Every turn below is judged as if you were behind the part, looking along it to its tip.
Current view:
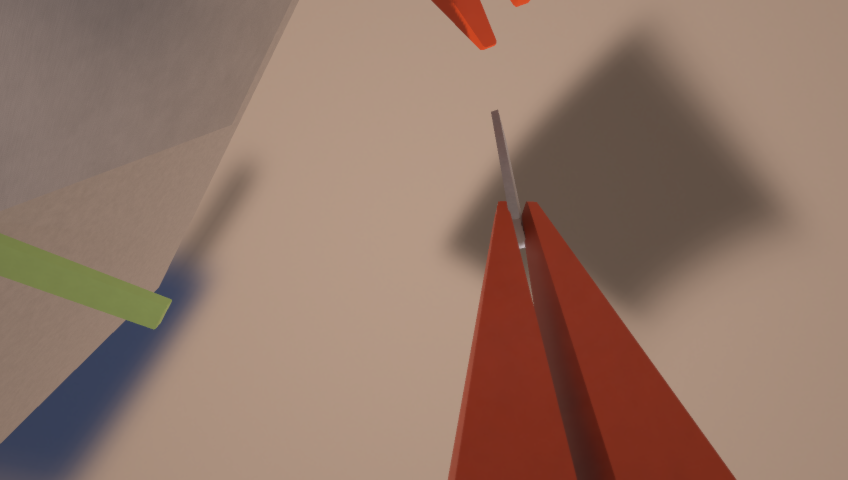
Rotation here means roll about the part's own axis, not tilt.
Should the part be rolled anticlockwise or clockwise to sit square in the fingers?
clockwise
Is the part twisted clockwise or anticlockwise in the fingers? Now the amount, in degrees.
22 degrees anticlockwise
